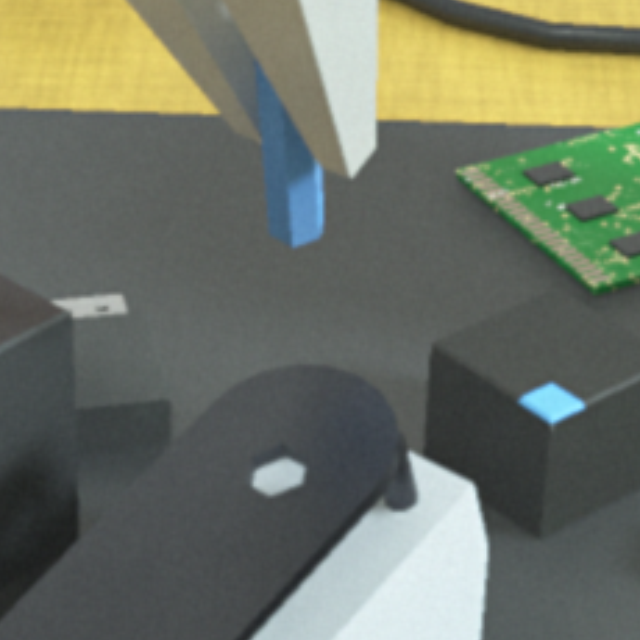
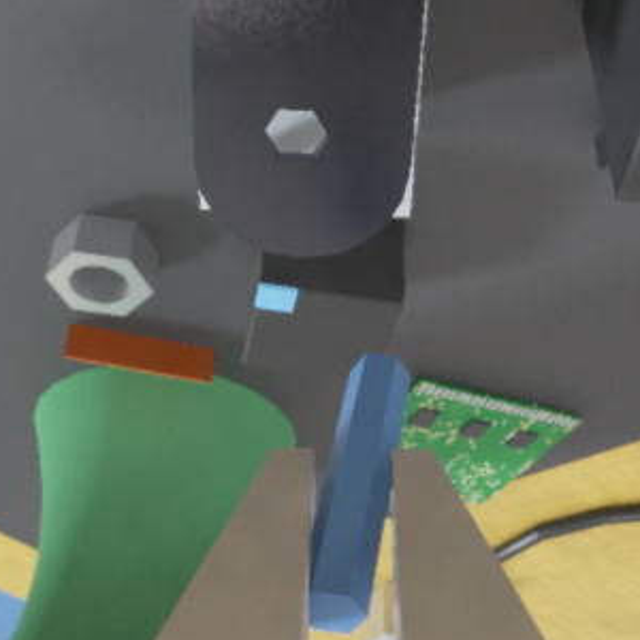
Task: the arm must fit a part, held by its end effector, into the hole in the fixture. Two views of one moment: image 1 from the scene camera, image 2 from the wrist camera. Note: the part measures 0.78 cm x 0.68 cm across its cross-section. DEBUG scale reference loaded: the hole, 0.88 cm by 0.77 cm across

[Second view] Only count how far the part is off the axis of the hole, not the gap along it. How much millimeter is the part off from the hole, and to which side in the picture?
12 mm to the right

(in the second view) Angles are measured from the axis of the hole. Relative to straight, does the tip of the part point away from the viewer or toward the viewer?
toward

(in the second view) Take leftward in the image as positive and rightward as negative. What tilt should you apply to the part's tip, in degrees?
9°

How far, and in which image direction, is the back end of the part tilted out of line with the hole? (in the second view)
9° to the left

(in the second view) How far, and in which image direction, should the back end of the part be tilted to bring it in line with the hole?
9° to the right

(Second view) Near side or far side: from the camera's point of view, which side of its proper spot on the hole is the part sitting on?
Far side

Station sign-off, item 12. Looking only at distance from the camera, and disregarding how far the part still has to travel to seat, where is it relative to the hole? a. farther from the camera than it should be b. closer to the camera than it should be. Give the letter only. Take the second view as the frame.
a

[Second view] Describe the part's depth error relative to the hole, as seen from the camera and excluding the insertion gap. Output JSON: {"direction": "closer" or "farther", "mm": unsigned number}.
{"direction": "farther", "mm": 25}
